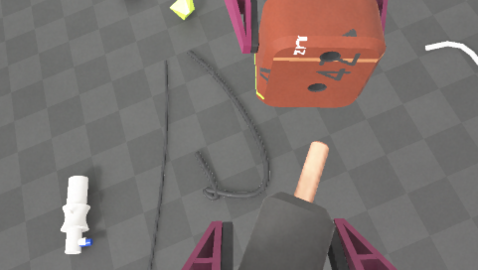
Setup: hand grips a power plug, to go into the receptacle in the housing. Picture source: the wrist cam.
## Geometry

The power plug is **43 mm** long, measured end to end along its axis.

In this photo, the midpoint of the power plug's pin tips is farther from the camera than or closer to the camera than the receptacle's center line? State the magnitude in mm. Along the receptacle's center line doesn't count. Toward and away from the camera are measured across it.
closer, 9.4 mm
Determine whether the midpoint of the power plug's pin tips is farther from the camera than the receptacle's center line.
no
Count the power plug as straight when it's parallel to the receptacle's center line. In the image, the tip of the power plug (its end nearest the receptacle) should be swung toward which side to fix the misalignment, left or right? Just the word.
left
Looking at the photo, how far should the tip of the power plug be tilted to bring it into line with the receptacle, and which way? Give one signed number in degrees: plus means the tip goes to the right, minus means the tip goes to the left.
-22°
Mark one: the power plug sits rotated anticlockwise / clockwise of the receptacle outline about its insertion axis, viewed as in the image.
anticlockwise
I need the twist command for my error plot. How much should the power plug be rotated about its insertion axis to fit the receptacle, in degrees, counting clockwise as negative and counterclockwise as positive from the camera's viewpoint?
-4°
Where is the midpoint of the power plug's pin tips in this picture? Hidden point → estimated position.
[316, 157]
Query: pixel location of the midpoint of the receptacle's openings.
[323, 73]
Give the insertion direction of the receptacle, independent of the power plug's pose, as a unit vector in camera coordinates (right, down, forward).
[-0.02, -0.84, 0.55]
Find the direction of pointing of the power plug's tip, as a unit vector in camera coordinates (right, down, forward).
[0.36, -0.79, 0.49]
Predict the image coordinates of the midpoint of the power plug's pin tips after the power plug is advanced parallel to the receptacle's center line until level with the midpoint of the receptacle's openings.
[306, 58]
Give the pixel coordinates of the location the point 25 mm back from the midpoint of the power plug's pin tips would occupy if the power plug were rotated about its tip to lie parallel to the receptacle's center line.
[327, 264]
